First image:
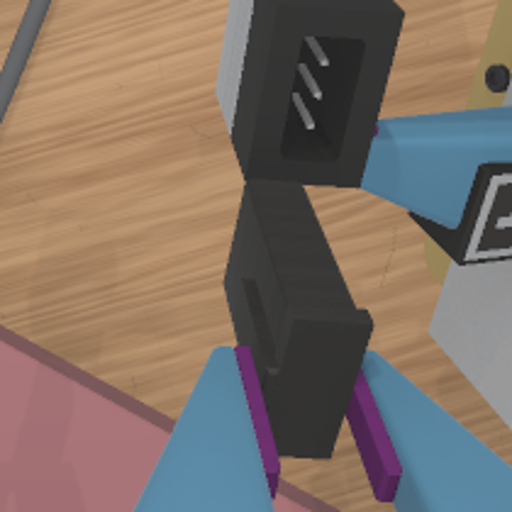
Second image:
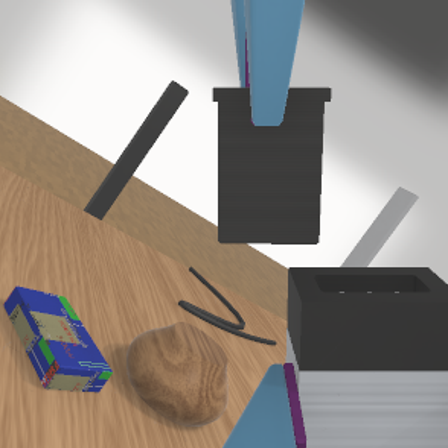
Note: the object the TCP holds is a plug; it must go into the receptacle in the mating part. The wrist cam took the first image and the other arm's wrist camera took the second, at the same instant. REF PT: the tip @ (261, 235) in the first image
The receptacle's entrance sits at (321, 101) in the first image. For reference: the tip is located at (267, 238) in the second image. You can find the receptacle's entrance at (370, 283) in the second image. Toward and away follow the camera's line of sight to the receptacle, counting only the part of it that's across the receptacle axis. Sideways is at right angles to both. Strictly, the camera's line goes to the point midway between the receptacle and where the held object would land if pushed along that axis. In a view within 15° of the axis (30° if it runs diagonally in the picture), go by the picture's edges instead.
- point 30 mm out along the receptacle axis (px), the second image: (381, 81)
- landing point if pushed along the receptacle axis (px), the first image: (252, 207)
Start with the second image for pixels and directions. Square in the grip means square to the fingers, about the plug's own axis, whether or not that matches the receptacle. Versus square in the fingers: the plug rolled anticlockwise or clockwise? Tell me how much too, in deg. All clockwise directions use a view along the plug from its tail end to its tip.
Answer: clockwise, 4°
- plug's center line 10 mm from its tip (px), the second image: (268, 176)
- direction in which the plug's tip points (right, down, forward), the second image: [0.00, 0.98, 0.19]
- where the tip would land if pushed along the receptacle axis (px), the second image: (266, 270)
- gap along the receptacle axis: 5.4 mm
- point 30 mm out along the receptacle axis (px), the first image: (415, 271)
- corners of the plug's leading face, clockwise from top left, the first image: (245, 176), (304, 181), (276, 289), (221, 285)
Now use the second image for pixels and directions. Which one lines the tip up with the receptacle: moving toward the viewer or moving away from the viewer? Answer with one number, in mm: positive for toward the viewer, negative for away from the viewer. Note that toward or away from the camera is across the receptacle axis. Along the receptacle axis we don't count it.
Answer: 2.5
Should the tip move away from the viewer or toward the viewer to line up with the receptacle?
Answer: toward
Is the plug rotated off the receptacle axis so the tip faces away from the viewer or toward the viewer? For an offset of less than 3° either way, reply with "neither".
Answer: neither
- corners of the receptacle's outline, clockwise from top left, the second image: (312, 274), (415, 274), (433, 292), (321, 292)
